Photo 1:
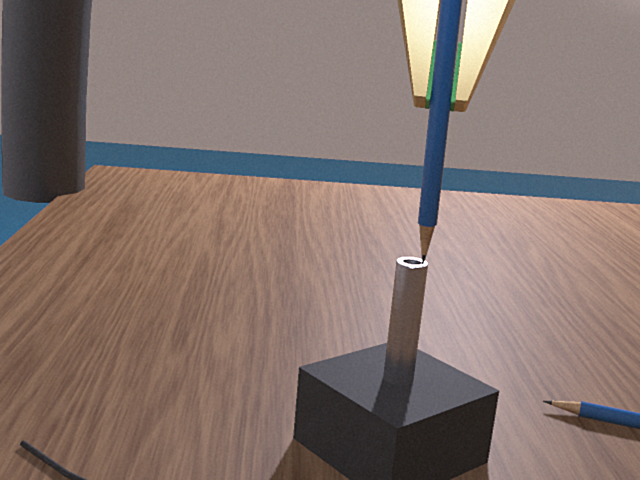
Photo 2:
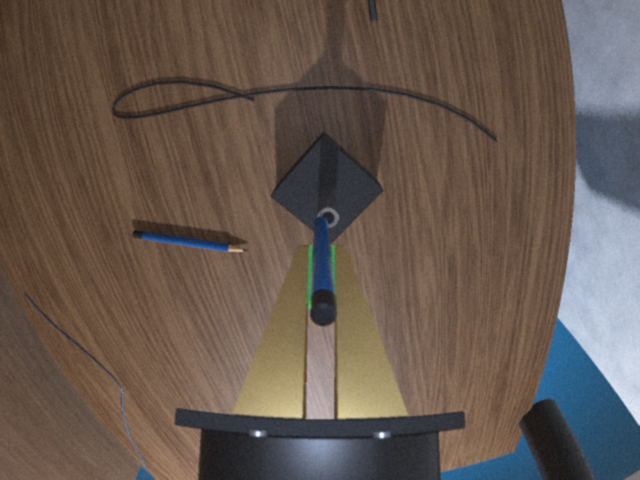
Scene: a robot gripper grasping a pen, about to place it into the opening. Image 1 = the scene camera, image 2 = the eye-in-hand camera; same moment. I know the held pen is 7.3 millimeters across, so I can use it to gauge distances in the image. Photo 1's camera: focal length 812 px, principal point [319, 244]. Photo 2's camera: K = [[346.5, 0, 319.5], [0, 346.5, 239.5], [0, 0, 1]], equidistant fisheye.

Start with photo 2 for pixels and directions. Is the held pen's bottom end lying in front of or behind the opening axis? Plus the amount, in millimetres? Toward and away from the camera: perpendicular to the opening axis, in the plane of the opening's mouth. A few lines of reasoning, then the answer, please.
Photo 2: leading end at [320, 215], opening at [327, 217]
Photo 1: leading end at [422, 264], opening at [412, 261]
Let g be the gap along the axis, d the offset away from photo 2's camera, and s the offset to the right in photo 2
s ≈ -4.1 mm
In photo 2 it looks -1.7 mm out along the axis: 0.35 g + 0.94 d + 0.03 s = -1.7
In photo 1 it looks -0.3 mm out along the axis: 0.95 g + 0.3 d = -0.3
Solving: g = 0.2 mm, d = -1.8 mm
So: 1.8 mm in front
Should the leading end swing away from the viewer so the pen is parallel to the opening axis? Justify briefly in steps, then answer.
If it were straight, the pen would be seen about 20° from end-on
It's seen about 14° from end-on
Its tail end leans 20 - 14 = 6° toward the viewer, so its leading end points away from the viewer
So: no
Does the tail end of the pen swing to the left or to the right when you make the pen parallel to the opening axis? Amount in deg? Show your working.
Leading end at [320, 215]
50 mm back along its center line: [321, 243]
If it were straight, that would be at [319, 254]
The difference has a component of 1.8 px to the right
At about 2.3 px/mm, that's 1.8 / 2.3 = 0.8 mm
Its tail end leans asin(0.8 / 50) = 1° that way, so its leading end points to the left
So: 1 degree left
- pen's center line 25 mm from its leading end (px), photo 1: [429, 202]
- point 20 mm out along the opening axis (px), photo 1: [418, 211]
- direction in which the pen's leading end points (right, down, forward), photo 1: [-0.05, 0.92, 0.39]
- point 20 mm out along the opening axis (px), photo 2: [328, 231]
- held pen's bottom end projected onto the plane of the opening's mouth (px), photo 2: [320, 215]
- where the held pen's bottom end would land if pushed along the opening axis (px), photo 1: [422, 264]
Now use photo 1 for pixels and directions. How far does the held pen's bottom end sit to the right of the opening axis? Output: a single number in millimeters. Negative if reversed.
+4.1
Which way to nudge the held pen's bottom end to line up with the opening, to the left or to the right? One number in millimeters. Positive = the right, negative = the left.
-4.1
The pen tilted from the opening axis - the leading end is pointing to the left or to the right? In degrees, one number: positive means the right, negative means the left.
+1
